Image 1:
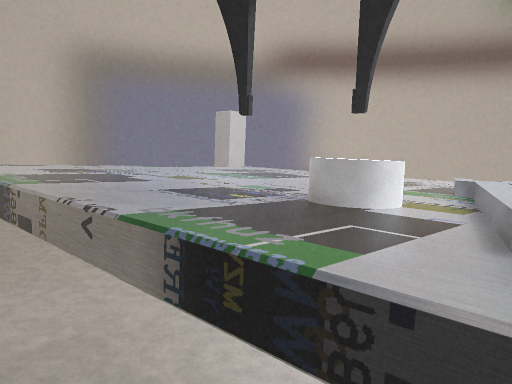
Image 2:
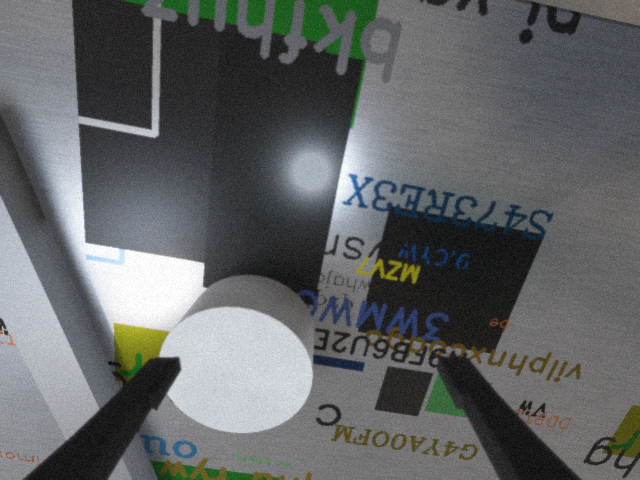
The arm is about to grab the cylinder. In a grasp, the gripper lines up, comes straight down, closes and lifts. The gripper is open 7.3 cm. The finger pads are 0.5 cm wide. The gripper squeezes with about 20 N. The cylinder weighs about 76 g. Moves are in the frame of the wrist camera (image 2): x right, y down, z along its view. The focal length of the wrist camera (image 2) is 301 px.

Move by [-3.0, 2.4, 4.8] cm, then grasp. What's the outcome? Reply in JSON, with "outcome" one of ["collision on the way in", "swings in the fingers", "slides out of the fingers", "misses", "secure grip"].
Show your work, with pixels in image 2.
Open fingertips: [163, 372] and [327, 372]
Their height above the table: 1.8 cm
Way in: clear.
The fingers overlap it by 1.1 cm from their tips.
Width at the pads: 5.9 cm
Once gripped, the pads press on it about 10° from head-on.
Weight: about 76 g
Center of mass: [244, 351], 0.8 cm horizontally from the middle of where it's gripped
The pads can hold that.
Answer: {"outcome": "secure grip"}
